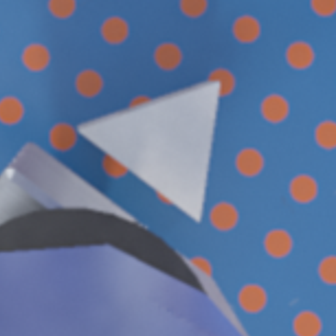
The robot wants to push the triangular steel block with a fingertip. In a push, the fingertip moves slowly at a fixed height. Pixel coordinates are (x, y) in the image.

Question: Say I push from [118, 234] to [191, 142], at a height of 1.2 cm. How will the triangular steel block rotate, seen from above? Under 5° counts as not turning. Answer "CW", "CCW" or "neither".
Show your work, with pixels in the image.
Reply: In the image, it goes mostly up.
The center of mass is at [162, 141].
The push's line passes right of the center of mass.
Pushing up, right of the center of mass, turns it counterclockwise.
Answer: CCW
